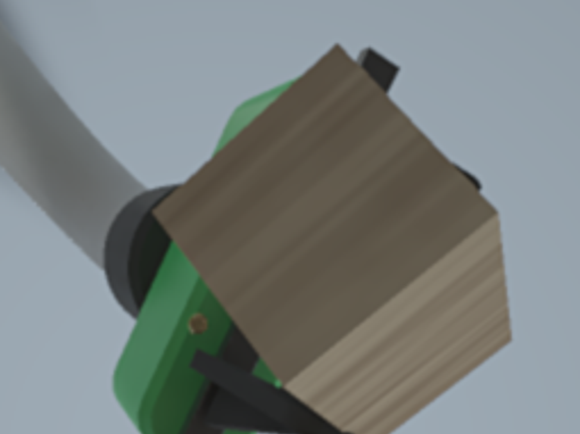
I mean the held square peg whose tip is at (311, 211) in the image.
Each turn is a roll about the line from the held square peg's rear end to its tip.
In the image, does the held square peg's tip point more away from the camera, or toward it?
toward
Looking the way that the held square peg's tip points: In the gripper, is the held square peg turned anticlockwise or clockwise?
anticlockwise
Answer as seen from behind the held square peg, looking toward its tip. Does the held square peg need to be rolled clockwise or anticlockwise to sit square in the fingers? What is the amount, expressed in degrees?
clockwise, 25 degrees
